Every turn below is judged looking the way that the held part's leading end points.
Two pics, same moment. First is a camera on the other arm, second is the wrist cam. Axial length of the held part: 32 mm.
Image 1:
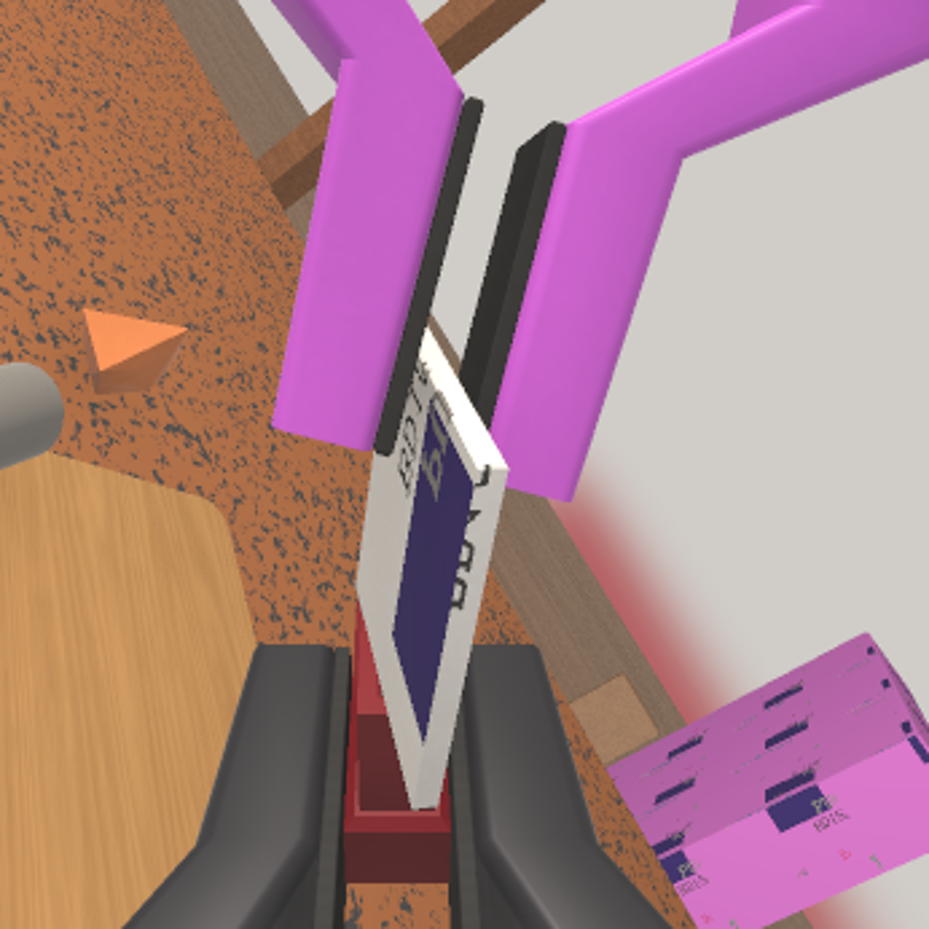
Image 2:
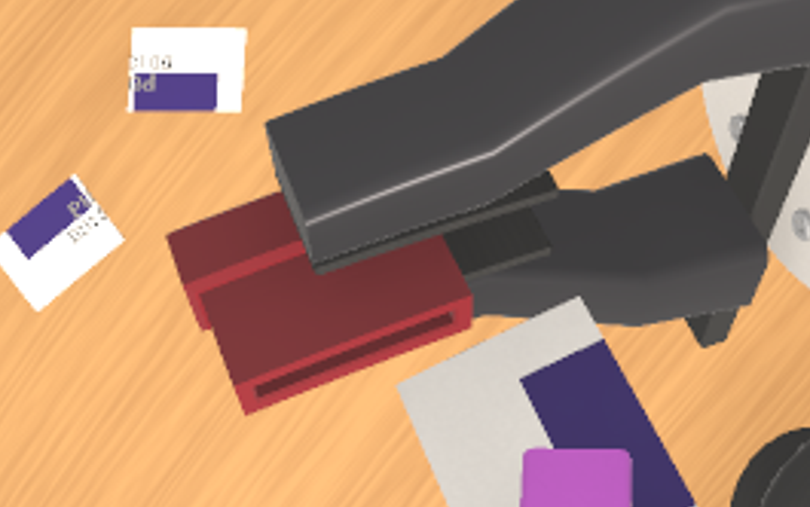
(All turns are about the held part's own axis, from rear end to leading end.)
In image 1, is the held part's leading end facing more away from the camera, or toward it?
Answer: Away
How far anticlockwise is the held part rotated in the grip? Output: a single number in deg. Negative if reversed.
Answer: 15
